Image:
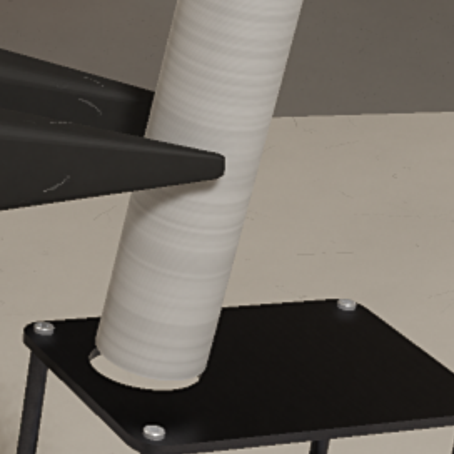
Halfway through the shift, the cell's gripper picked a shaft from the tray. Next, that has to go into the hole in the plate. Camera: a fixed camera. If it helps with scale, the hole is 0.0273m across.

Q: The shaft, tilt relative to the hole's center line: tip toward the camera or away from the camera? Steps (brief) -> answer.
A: If it were straight, the shaft would be seen about 66° from end-on
It's seen about 63° from end-on
Its rear end leans 66 - 63 = 3° toward the camera, so its tip points away from the camera
=> Away
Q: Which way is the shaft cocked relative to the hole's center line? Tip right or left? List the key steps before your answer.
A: Tip at (151, 351)
50 mm back along its center line: (199, 161)
If it were straight, that would be at (182, 153)
The difference has a component of 17.4 px right
At about 4.4 px/mm, that's 17.4 / 4.4 = 4.0 mm
Its rear end leans asin(4.0 / 50) = 5° that way, so its tip points left
=> Left
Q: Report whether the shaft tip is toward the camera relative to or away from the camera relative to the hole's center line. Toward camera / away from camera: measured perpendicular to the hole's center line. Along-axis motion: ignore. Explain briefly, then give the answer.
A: Tip at (151, 351), hole at (145, 364)
Gap along the axis ≈ 8.3 mm
Pushed straight in, it lands at (146, 383)
Its miss has a component of 18.2 px toward the camera
Scale that way ≈ 1.71 px/mm
Offset = 18.2 / 1.71 = 10.6 mm
=> Toward
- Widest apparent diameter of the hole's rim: 113 px
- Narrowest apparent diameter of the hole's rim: 46 px
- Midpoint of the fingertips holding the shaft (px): (233, 146)
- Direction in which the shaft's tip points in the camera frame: [-0.20, 0.88, 0.43]
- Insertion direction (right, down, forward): [-0.13, 0.92, 0.37]
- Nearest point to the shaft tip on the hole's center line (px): (150, 333)
